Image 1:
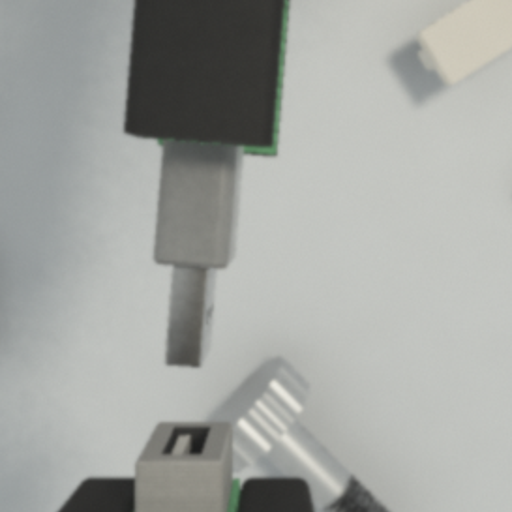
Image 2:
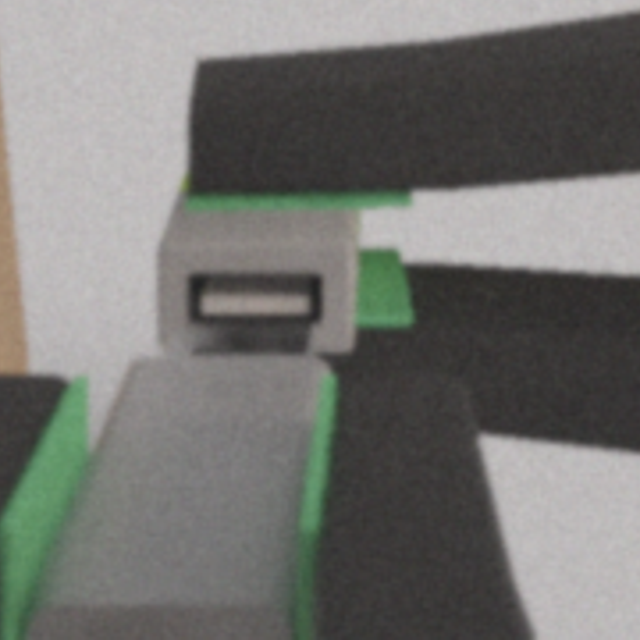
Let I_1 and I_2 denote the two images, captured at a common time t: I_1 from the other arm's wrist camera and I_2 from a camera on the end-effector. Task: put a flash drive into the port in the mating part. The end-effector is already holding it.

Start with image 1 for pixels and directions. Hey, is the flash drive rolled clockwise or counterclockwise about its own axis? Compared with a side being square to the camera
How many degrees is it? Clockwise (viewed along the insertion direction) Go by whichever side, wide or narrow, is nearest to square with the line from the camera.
Clockwise, 6°
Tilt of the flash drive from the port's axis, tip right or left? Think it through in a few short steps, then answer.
Tip at (188, 357)
20 mm back along its center line: (201, 198)
If it were straight, that would be at (189, 198)
The difference has a component of 11.7 px right
At about 7.88 px/mm, that's 11.7 / 7.88 = 1.5 mm
Its rear end leans asin(1.5 / 20) = 4° that way, so its tip points left
Answer: Left
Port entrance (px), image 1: (187, 439)
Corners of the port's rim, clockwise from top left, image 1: (174, 426), (211, 426), (201, 454), (160, 454)
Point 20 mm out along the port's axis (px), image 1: (188, 278)
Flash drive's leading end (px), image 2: (243, 351)
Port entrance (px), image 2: (254, 298)
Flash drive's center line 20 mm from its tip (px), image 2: (215, 459)
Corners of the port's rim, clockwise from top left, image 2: (186, 272), (323, 272), (322, 325), (186, 325)
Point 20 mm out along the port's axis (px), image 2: (232, 410)
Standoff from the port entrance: 10.2 mm
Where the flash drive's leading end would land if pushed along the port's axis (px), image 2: (254, 298)
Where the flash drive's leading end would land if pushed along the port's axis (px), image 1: (187, 439)
